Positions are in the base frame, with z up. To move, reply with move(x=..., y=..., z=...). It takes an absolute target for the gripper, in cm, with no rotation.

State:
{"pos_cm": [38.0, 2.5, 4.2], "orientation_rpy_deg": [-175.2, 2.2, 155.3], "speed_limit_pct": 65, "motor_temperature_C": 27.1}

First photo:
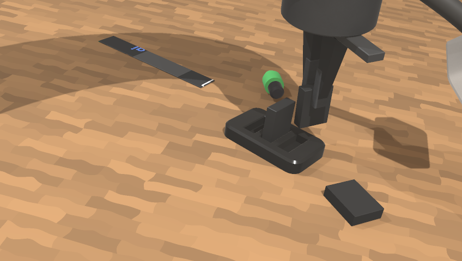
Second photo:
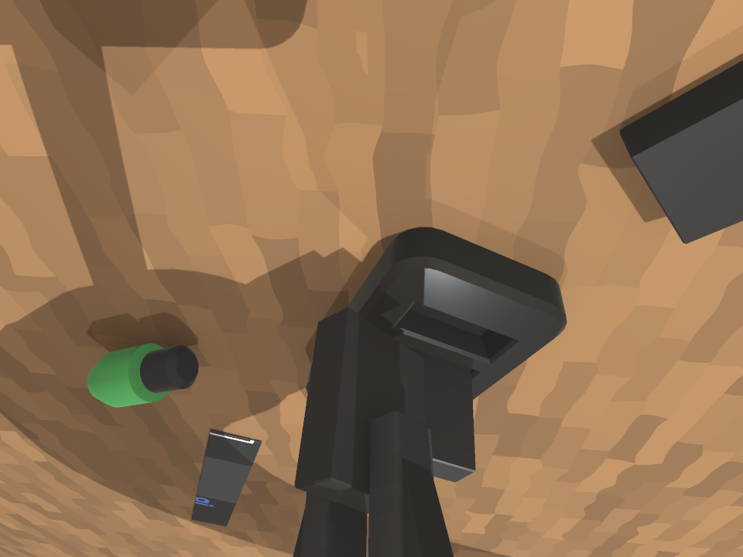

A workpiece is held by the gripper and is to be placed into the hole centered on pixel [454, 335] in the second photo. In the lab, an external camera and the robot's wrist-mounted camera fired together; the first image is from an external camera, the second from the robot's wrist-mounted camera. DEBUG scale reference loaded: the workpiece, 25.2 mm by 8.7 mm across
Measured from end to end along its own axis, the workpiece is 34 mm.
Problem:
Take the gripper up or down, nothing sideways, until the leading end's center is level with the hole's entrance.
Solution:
move(x=38.0, y=2.5, z=3.3)
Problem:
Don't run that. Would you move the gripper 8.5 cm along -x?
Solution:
move(x=29.5, y=2.5, z=4.2)
